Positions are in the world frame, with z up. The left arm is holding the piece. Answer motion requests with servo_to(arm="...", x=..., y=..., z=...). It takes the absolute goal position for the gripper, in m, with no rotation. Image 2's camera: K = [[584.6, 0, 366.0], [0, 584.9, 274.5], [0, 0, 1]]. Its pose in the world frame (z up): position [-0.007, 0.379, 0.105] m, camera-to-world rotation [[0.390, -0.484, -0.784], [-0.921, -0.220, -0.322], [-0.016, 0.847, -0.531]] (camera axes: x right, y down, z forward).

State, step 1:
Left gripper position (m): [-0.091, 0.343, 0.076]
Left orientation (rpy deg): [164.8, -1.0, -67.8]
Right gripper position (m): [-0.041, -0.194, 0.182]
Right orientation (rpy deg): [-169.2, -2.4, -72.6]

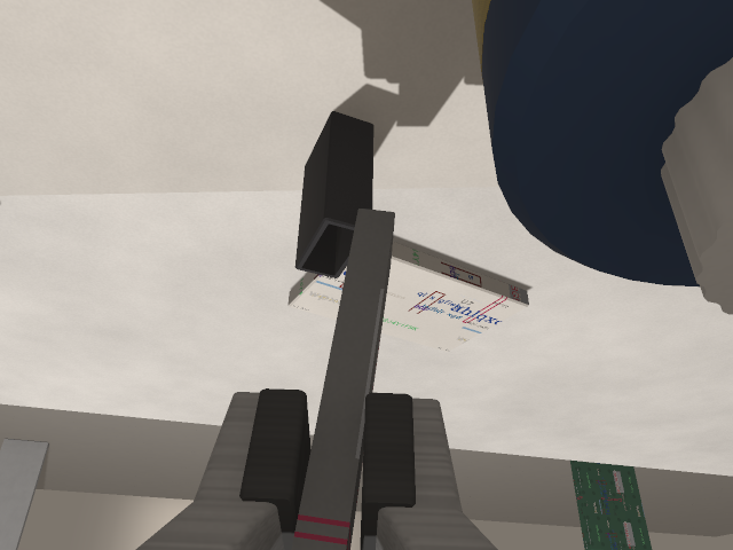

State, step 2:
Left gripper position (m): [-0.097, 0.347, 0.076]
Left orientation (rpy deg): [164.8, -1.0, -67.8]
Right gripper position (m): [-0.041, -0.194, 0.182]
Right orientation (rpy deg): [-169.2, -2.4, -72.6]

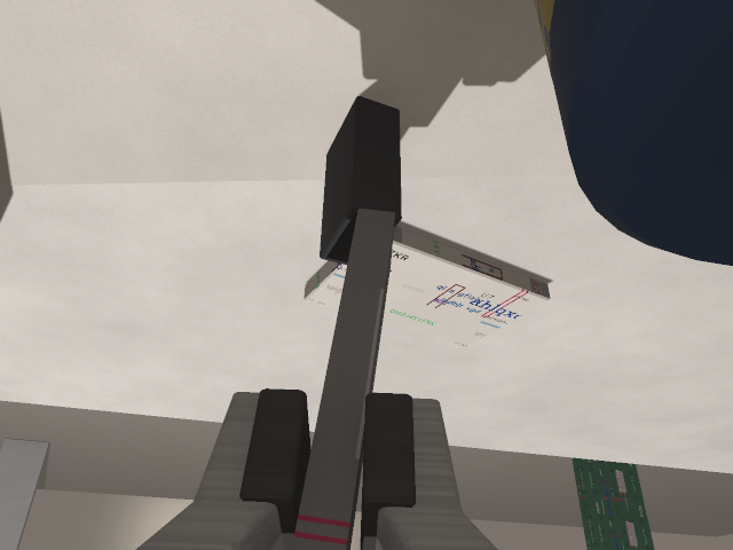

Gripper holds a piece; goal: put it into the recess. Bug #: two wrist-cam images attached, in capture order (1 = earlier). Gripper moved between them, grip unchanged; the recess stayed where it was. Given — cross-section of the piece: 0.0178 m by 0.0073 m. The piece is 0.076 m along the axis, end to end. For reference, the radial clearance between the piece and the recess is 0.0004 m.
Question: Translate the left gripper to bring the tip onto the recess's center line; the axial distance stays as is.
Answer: servo_to(arm="left", x=-0.101, y=0.349, z=0.076)
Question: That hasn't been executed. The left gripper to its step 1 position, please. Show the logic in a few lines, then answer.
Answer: Now at [-0.097, 0.347, 0.076]
Move by [0.006, -0.004, 0.000]
x: -0.097 + 0.006 = -0.091
y: 0.347 - 0.004 = 0.343
z: 0.076 + 0.000 = 0.076
Answer: servo_to(arm="left", x=-0.091, y=0.343, z=0.076)
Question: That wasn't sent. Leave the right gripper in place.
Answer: servo_to(arm="right", x=-0.041, y=-0.194, z=0.182)
